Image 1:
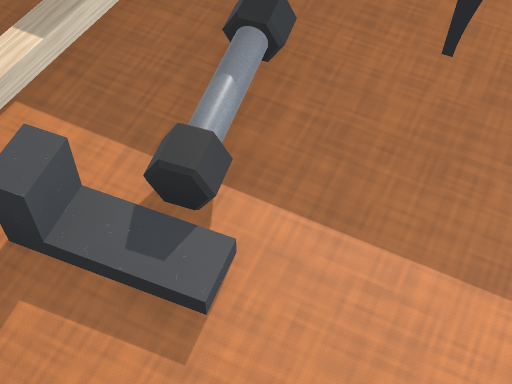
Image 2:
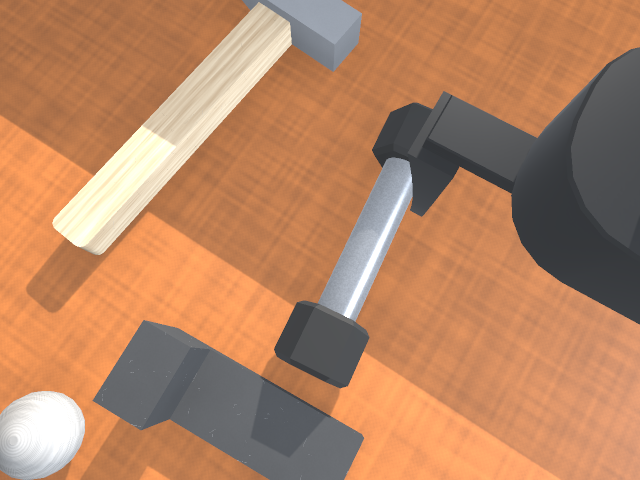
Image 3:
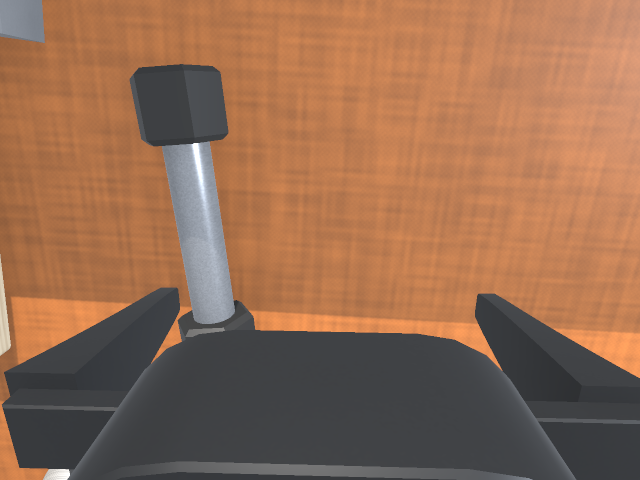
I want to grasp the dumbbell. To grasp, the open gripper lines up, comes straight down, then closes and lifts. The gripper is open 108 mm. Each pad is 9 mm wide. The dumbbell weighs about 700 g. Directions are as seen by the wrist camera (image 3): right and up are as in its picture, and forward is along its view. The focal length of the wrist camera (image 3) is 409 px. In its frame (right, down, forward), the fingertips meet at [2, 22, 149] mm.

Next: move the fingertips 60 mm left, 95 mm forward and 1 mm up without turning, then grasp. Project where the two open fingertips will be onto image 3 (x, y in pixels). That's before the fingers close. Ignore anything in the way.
[133, 274] and [313, 277]

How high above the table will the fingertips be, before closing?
13 mm

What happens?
It swings in the fingers, since they grip too far from its center of mass.

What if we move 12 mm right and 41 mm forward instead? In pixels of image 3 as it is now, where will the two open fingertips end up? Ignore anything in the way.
[235, 285] and [467, 290]

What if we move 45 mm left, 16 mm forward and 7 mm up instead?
[82, 275] and [348, 280]

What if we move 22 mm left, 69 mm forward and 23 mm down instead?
[182, 322] and [385, 326]
